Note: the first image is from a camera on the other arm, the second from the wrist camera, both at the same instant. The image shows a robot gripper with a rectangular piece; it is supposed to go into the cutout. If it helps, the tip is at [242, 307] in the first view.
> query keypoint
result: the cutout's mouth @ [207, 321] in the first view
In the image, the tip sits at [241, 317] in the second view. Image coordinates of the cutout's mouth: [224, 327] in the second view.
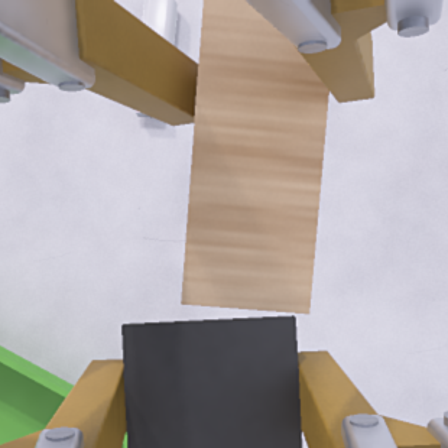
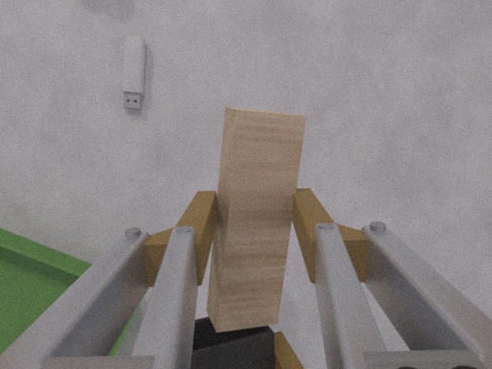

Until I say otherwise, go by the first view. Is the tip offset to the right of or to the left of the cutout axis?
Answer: Right
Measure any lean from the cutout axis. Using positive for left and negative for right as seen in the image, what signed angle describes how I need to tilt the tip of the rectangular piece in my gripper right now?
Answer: -7°
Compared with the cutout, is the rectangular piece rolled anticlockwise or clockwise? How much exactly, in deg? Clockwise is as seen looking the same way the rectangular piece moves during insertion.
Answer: 0°
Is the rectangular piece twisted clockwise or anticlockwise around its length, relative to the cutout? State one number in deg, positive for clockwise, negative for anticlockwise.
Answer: 0
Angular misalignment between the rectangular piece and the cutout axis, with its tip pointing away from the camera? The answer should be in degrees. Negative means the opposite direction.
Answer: +5
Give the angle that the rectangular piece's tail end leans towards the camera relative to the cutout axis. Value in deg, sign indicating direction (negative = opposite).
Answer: +5
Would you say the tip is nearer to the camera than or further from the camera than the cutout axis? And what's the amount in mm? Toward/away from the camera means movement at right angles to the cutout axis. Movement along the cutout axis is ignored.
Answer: 0.5 mm further
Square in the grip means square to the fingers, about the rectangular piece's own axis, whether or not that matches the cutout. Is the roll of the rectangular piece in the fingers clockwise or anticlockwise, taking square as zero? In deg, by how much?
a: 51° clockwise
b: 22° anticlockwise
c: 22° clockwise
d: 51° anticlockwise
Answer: b
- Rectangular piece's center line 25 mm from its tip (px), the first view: [251, 197]
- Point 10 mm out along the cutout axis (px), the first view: [204, 277]
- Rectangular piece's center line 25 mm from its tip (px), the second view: [247, 266]
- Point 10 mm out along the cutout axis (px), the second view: [223, 306]
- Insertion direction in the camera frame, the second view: [0.04, 0.98, 0.18]
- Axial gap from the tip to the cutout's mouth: 2.7 mm
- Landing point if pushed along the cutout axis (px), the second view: [241, 322]
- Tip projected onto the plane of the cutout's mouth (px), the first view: [243, 319]
